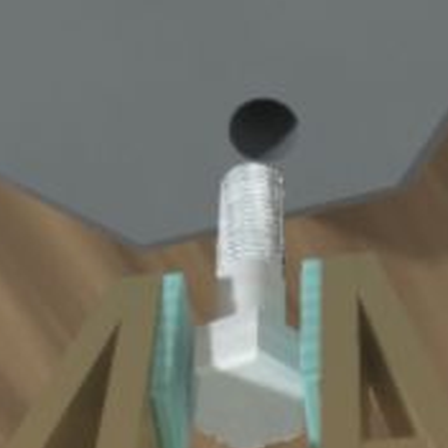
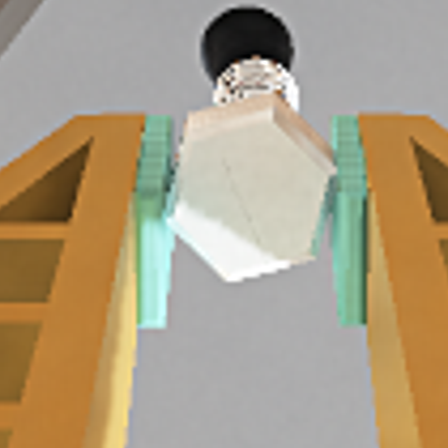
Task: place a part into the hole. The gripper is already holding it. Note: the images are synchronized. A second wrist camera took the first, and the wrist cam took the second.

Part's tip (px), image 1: [252, 188]
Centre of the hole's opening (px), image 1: [264, 130]
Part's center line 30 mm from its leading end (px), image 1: [248, 393]
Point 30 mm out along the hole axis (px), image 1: [254, 282]
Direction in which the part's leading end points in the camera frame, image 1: [0.00, -0.54, 0.84]
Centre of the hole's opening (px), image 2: [246, 51]
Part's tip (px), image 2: [255, 98]
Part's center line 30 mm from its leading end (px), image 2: [251, 191]
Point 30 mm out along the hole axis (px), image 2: [243, 177]
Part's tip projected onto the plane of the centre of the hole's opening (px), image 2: [256, 51]
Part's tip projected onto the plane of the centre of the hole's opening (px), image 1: [256, 131]

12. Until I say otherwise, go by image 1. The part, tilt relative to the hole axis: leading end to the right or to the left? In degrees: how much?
Left, 1 deg

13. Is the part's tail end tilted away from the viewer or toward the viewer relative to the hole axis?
Away

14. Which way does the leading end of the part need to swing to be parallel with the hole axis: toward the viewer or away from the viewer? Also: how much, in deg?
Away, 6 deg

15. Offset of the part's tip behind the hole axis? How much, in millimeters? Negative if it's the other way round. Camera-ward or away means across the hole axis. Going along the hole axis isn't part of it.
0.1

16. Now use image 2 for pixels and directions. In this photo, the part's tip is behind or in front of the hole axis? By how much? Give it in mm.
0.0 mm

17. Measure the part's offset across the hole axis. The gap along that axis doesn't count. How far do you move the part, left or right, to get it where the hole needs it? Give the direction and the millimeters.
0.7 mm left

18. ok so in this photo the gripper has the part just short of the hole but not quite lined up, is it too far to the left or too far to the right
too far to the right
